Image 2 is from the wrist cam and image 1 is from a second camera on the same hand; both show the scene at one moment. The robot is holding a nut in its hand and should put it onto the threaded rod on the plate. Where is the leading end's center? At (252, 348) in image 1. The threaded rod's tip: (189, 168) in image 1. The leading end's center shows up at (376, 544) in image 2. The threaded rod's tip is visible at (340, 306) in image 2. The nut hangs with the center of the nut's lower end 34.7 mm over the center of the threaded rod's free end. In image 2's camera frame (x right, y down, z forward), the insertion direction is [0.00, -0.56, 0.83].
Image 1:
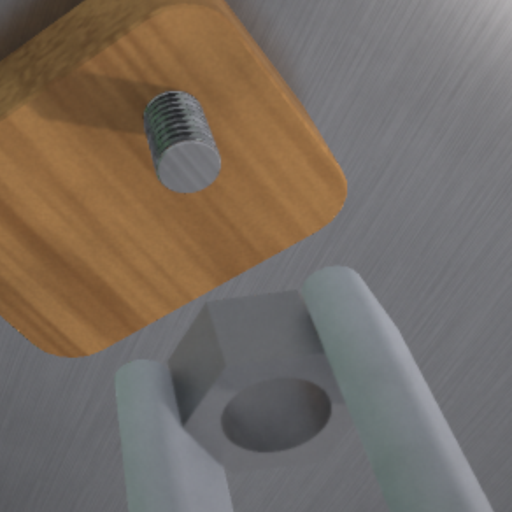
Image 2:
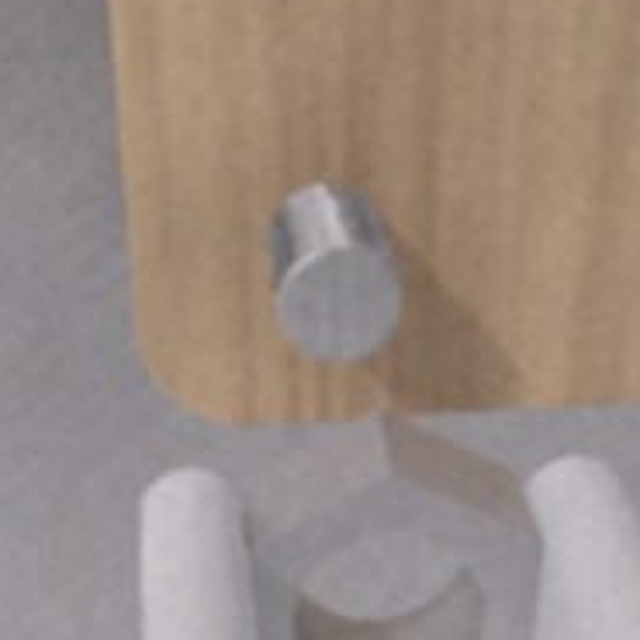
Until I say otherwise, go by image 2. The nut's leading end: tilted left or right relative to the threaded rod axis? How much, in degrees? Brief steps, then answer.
Leading end at (376, 544)
10 mm back along its center line: (391, 633)
If it were straight, that would be at (395, 633)
The difference has a component of 4.3 px left
At about 18.16 px/mm, that's 4.3 / 18.16 = 0.2 mm
Its rear end leans asin(0.2 / 10) = 1° that way, so its leading end points right
Answer: 1° right
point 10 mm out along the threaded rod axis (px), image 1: (202, 212)
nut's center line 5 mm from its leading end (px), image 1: (265, 386)
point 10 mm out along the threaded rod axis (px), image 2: (353, 359)
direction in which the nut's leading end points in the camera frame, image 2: [0.03, -0.56, 0.83]
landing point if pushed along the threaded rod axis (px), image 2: (326, 320)
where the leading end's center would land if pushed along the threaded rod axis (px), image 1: (191, 160)

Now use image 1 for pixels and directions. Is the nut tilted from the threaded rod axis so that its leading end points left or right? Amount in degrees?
1° left
